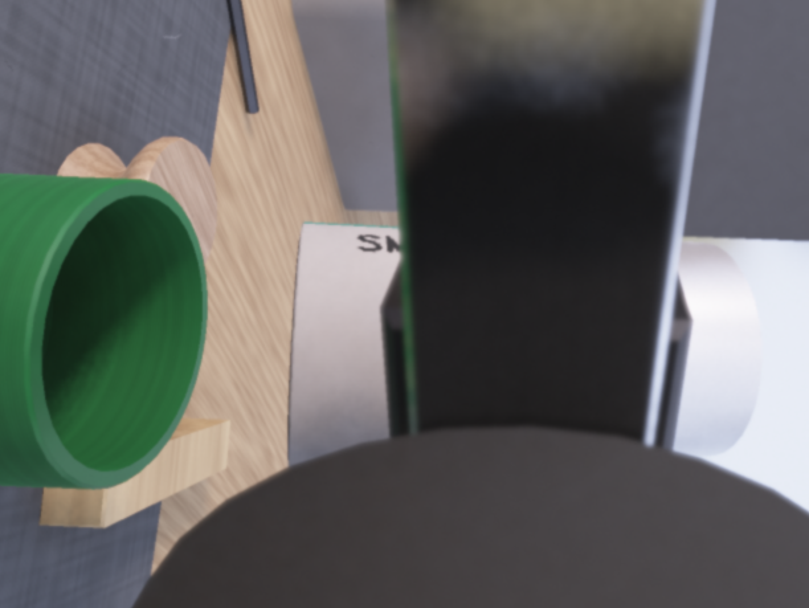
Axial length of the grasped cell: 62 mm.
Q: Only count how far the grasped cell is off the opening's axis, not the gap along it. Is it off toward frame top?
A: No

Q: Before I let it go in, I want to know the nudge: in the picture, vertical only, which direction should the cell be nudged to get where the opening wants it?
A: Up

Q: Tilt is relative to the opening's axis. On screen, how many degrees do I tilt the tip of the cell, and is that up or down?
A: 2°, up

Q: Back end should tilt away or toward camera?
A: toward

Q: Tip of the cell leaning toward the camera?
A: Yes
